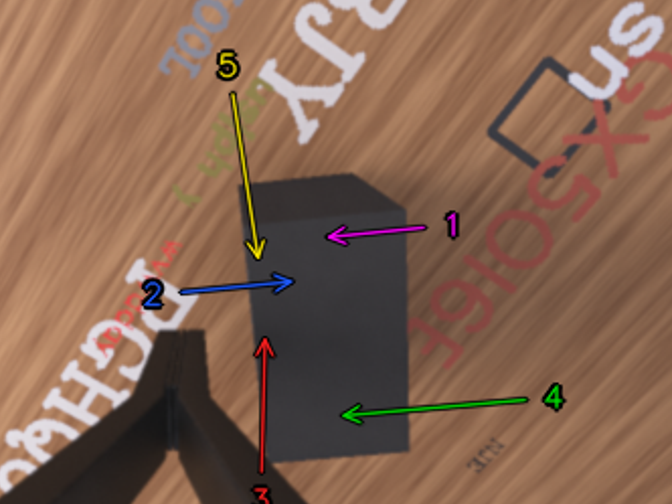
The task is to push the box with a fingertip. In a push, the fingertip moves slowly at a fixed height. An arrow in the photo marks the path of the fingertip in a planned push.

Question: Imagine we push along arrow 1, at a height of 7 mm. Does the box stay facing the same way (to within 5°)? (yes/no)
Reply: no
